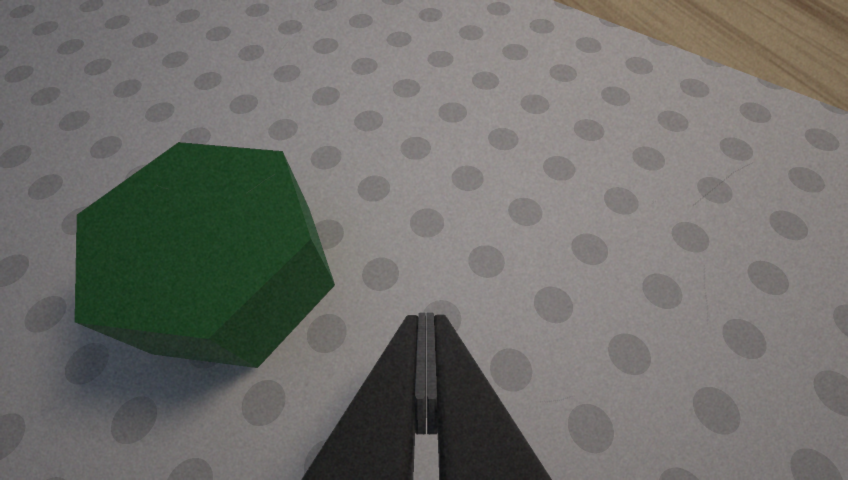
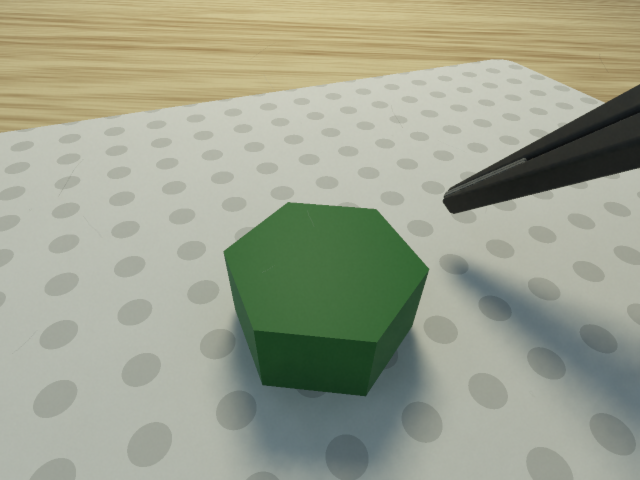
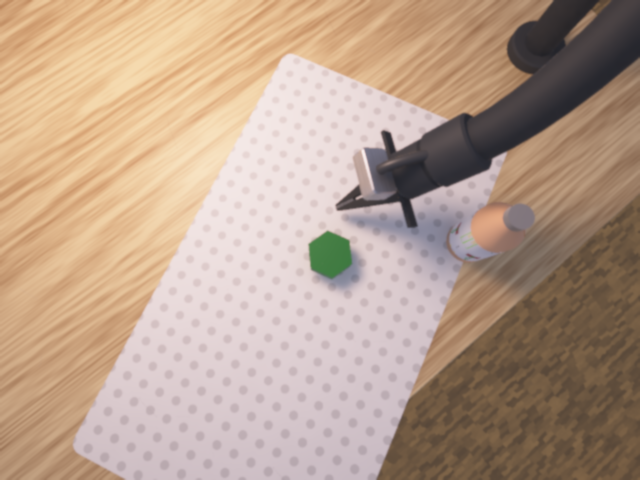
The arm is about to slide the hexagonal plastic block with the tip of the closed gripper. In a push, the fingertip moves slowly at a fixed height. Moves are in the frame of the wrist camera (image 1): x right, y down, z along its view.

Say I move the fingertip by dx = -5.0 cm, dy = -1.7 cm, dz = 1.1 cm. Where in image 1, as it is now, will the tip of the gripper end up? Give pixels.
(256, 260)

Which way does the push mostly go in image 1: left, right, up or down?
left

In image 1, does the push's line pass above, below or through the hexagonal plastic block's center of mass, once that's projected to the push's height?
Through it

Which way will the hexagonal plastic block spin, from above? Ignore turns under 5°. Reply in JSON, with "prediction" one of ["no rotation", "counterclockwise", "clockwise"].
{"prediction": "no rotation"}

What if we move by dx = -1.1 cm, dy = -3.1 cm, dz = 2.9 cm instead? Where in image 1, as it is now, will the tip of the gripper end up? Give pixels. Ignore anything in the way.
(394, 218)

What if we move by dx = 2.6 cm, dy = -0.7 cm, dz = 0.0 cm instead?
(522, 299)
